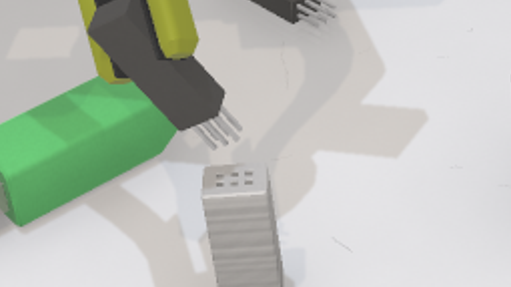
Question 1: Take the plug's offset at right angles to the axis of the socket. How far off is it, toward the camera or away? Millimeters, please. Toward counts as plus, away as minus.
-6.3 mm
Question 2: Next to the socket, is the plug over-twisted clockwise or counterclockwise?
clockwise
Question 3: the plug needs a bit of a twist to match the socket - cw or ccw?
ccw
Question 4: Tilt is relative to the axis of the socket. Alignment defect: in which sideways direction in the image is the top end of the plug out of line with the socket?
Left
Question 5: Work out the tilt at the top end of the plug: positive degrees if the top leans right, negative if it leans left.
-29.0°
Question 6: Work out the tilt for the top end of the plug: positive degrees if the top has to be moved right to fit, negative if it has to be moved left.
+29.0°
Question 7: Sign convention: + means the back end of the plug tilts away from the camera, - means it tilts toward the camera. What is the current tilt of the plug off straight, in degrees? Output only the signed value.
+3.4
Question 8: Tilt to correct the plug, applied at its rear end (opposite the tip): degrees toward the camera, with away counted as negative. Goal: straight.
3.4°
